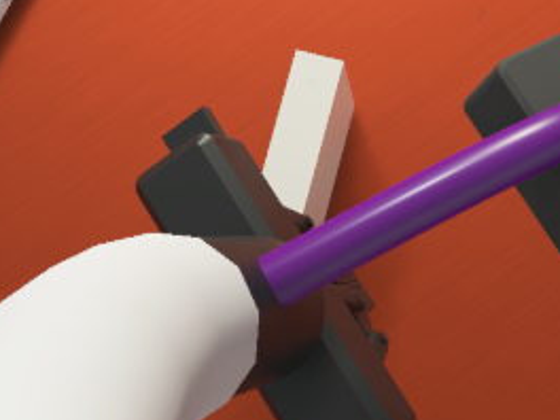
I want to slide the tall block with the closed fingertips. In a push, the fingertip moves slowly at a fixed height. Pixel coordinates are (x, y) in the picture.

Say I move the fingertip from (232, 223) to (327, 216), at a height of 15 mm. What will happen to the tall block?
It slides, and turns counterclockwise by about 40° (seen from above).
